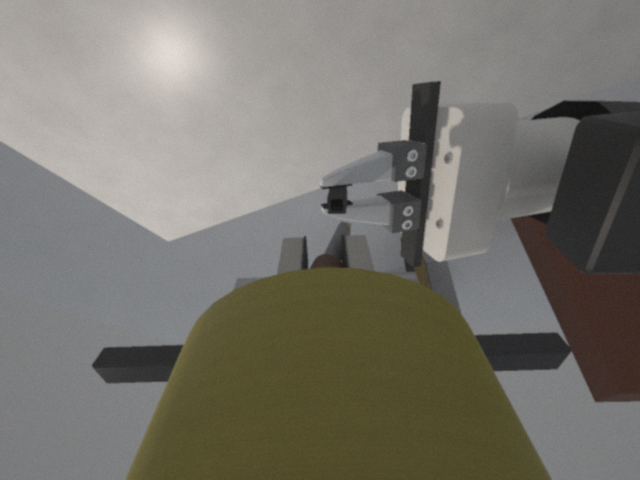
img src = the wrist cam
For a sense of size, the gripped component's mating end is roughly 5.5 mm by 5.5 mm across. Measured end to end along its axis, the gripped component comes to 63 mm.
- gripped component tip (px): (345, 227)
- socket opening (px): (336, 205)
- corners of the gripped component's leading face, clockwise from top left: (340, 220), (351, 223), (350, 233), (339, 231)
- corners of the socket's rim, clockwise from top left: (329, 199), (343, 198), (343, 211), (330, 211)
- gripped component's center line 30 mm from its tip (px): (332, 257)
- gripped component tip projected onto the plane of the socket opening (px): (345, 224)
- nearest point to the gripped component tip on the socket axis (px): (336, 207)
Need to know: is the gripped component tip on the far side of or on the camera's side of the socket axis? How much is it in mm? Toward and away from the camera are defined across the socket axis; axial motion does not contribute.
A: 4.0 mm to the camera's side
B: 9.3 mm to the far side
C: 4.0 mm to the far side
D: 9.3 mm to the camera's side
B
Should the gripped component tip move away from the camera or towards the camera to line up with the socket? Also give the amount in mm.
towards, 9.3 mm
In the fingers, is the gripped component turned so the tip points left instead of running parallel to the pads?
no
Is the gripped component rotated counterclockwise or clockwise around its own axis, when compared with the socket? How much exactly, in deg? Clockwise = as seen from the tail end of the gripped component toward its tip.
clockwise, 9°
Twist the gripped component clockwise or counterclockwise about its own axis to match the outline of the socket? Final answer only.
counterclockwise
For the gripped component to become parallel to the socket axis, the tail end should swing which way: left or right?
right
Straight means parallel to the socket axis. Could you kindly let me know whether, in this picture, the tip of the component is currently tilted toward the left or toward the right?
The tip is tilted toward the right.
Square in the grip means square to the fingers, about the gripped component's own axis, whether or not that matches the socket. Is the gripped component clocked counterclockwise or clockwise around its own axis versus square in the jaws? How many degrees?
clockwise, 8°
